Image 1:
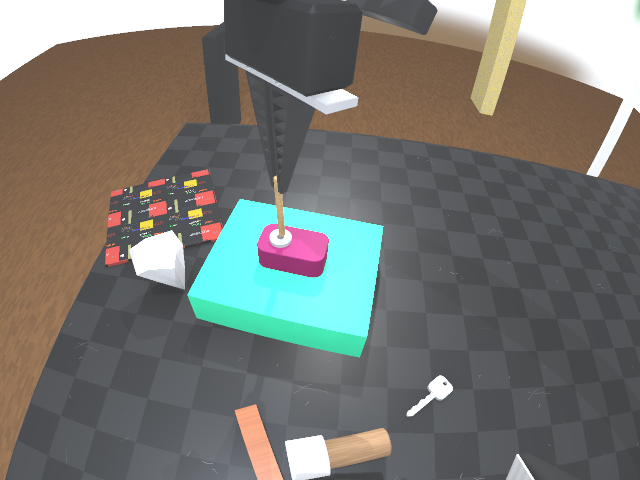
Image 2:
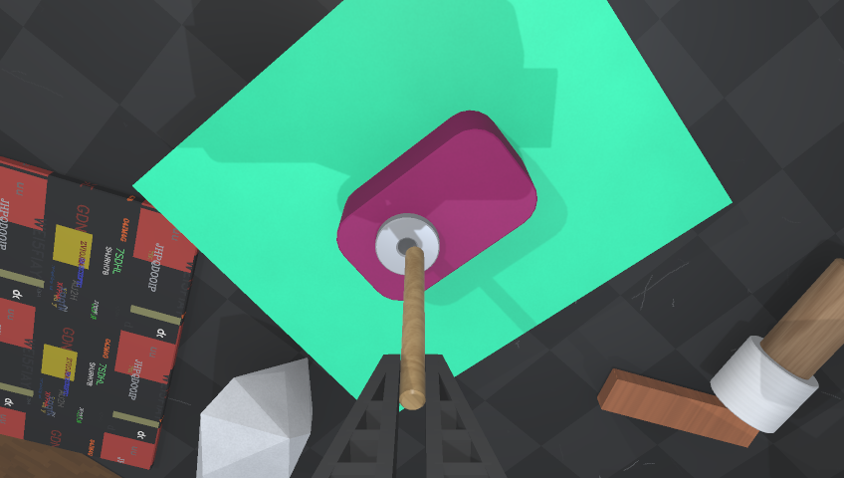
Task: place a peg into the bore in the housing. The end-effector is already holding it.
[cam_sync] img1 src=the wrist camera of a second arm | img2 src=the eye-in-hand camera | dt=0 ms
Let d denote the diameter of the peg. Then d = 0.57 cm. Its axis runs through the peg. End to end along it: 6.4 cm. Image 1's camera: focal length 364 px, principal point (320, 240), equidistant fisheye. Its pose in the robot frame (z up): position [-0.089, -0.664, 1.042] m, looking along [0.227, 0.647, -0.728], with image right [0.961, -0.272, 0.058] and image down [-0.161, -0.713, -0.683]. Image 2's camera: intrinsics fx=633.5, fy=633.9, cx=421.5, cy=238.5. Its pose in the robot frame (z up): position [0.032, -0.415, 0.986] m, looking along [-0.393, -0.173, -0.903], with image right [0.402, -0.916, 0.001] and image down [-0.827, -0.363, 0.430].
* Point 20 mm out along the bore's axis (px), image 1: (280, 220)

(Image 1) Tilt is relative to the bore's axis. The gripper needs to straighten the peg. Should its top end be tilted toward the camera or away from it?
away
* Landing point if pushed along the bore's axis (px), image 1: (282, 238)

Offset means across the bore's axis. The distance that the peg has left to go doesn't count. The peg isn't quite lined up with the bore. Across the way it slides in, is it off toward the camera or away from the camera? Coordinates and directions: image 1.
toward

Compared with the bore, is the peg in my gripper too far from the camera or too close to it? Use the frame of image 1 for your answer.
It's too close to the camera.
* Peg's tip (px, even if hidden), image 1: (282, 234)
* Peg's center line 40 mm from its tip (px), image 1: (279, 200)
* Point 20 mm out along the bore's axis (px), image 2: (405, 279)
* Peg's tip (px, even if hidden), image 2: (414, 253)
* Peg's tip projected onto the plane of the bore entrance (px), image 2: (414, 247)

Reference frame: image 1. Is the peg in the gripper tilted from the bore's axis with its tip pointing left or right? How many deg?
Right, 3 deg
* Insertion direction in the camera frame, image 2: [0.00, -0.43, 0.90]
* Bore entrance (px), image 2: (407, 247)
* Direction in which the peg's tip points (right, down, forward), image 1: [-0.02, 0.66, 0.75]
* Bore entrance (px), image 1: (280, 236)
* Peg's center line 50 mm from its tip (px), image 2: (413, 360)
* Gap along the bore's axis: 4.4 mm

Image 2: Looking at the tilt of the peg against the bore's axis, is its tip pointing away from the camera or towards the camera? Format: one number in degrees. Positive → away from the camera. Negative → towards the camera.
-3

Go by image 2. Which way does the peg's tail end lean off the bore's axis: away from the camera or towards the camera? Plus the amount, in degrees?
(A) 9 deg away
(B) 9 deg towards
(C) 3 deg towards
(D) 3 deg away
D
